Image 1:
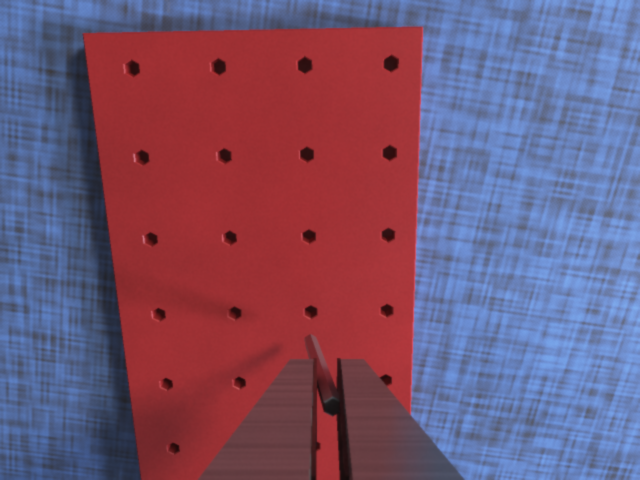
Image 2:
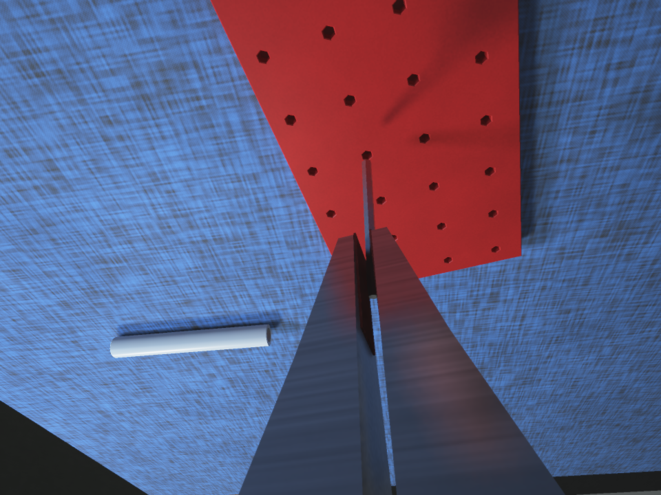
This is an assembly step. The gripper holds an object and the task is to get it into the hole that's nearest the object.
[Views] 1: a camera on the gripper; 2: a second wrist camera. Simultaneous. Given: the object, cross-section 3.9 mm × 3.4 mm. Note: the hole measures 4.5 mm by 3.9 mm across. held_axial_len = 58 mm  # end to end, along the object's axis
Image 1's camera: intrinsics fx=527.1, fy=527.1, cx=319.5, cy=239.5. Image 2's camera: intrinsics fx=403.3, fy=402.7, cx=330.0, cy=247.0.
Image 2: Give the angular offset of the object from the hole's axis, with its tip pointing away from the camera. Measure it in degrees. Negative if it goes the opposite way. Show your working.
Tip at (366, 162)
50 mm back along its center line: (372, 275)
If it were straight, that would be at (378, 251)
The difference has a component of 27.0 px away from the camera
At about 2.19 px/mm, that's 27.0 / 2.19 = 12.3 mm
Its rear end leans asin(12.3 / 50) = 14° that way, so its tip points toward the camera
=> -14
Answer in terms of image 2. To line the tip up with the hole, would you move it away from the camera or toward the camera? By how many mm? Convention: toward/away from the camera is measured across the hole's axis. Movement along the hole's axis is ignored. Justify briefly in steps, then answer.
Image 2: tip at (366, 162), hole at (367, 155)
Image 1: tip at (310, 340), hole at (310, 312)
Let g be the gap along the axis, d the offset away from image 2's camera, and s the offset to the right in image 2
s ≈ -0.7 mm
In image 2 it looks 2.5 mm out along the axis: 0.52 g + 0.85 d = 2.5
In image 1 it looks 8.3 mm out along the axis: 0.4 g - 0.91 d - 0.07 s = 8.3
Solving: g = 11.4 mm, d = -4.0 mm
=> away, 4.0 mm
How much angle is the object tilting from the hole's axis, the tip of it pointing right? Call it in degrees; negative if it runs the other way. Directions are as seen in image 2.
4
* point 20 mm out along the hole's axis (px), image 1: (309, 340)
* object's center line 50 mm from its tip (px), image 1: (328, 394)
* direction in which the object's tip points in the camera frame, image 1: [-0.09, -0.03, 1.00]
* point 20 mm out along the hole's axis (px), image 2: (371, 182)
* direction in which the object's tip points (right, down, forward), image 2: [0.01, -0.85, 0.52]
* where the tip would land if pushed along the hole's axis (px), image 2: (364, 147)
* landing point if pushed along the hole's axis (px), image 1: (310, 324)
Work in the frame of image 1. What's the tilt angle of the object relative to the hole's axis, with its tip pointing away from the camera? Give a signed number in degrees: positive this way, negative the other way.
14
